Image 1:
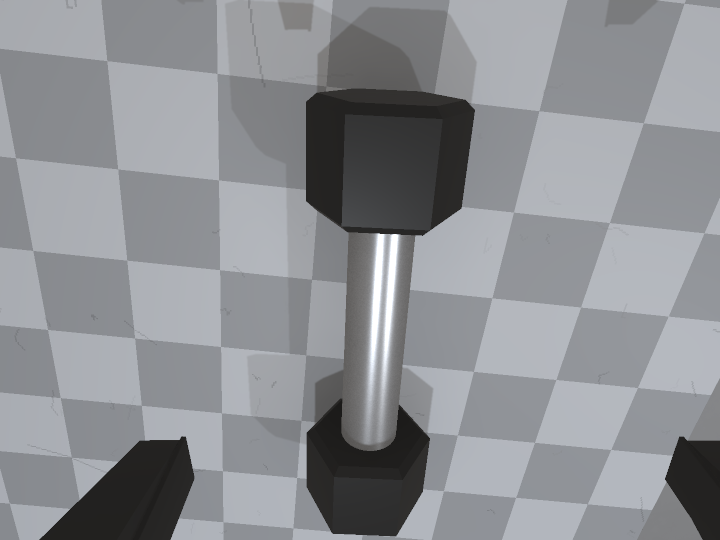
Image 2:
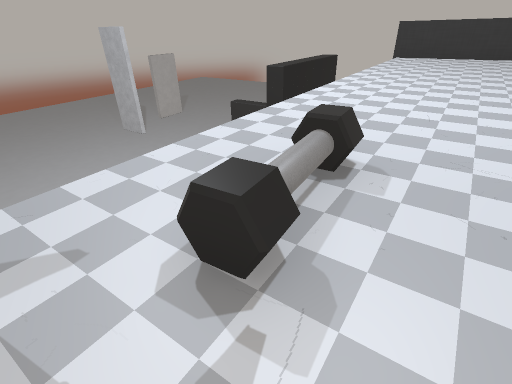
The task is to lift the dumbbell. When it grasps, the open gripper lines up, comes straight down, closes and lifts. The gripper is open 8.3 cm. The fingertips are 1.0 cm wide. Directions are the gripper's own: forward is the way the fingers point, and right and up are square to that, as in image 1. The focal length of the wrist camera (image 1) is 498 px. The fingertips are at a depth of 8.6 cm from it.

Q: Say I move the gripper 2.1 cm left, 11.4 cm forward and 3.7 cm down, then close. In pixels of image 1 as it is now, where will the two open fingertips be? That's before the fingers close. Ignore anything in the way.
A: [243, 313] and [443, 312]

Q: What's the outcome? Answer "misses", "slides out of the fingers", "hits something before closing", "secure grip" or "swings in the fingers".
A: secure grip
